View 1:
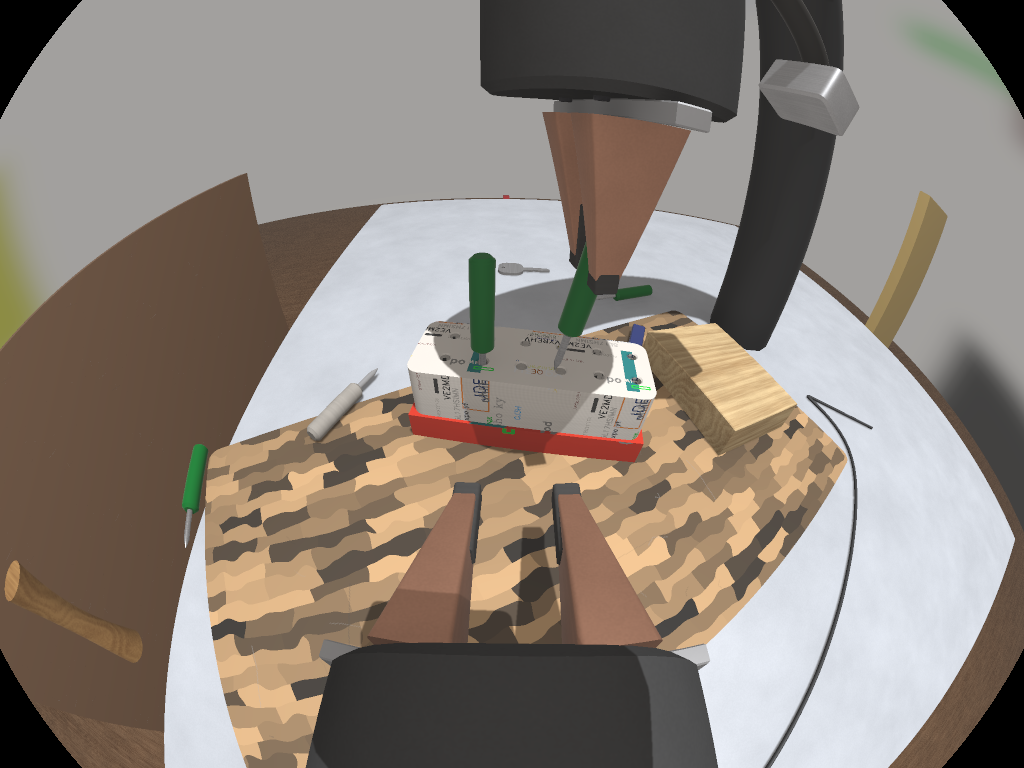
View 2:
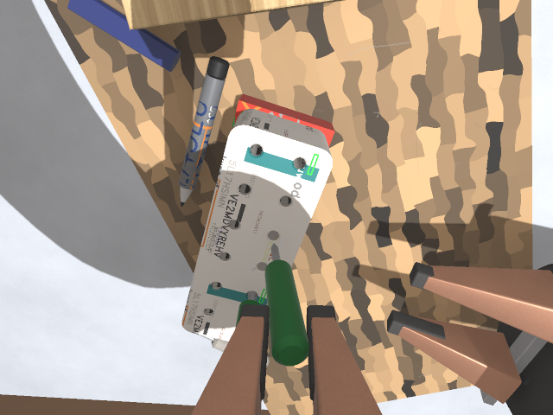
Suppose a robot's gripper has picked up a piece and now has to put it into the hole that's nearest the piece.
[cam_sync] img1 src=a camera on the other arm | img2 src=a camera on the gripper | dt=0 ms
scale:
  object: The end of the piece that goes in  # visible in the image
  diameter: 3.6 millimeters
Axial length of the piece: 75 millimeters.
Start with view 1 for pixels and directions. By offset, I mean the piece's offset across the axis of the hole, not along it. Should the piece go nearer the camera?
No
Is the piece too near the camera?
Yes
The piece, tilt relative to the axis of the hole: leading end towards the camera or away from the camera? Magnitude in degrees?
3° away
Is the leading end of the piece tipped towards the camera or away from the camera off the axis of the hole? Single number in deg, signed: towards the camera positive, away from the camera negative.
-3
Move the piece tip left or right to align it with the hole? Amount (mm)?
3.1 mm right
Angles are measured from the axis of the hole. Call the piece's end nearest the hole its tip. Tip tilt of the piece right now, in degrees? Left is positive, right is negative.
+9°
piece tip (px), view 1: (554, 369)
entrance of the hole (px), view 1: (560, 370)
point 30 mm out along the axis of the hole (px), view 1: (569, 320)
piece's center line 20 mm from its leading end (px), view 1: (566, 339)
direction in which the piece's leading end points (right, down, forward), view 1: [-0.18, 0.66, 0.73]
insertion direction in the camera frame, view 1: [-0.04, 0.74, 0.68]
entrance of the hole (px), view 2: (273, 236)
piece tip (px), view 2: (273, 243)
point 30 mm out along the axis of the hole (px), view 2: (270, 275)
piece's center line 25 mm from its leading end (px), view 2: (278, 269)
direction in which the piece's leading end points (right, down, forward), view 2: [-0.10, -0.35, 0.93]
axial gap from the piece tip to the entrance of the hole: 1.1 mm
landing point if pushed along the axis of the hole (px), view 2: (273, 242)
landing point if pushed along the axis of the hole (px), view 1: (554, 371)
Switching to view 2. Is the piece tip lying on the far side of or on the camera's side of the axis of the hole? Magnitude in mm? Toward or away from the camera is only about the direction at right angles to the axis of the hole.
3.4 mm to the far side
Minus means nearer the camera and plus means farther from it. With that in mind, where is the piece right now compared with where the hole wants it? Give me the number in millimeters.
+3.4 mm
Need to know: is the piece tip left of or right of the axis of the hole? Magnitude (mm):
0.5 mm right
